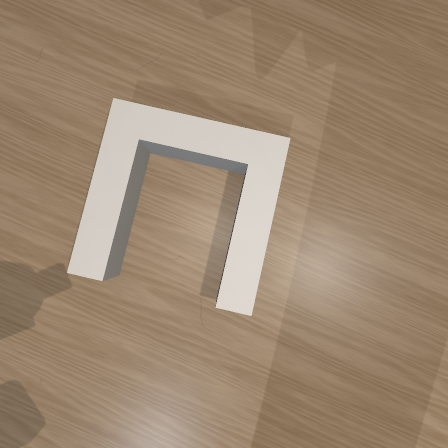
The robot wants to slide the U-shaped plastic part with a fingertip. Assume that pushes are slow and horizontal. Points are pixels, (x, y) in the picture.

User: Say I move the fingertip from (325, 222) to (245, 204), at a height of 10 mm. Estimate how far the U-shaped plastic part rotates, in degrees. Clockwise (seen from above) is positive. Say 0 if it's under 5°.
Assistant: 0
